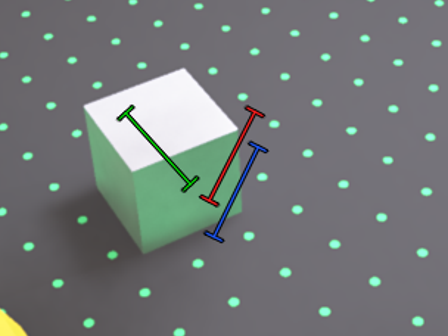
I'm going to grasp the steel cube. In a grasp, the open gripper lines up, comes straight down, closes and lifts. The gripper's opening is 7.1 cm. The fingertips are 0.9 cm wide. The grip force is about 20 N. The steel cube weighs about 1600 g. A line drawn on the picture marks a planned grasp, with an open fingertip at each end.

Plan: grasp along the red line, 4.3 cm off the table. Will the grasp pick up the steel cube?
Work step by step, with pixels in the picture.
Open fingertips: (209, 200) and (254, 111)
Way in: clear.
The fingers overlap it by 1.6 cm from their tips.
They meet a corner or a slope.
That's too steep for friction to hold.
Answer: No.
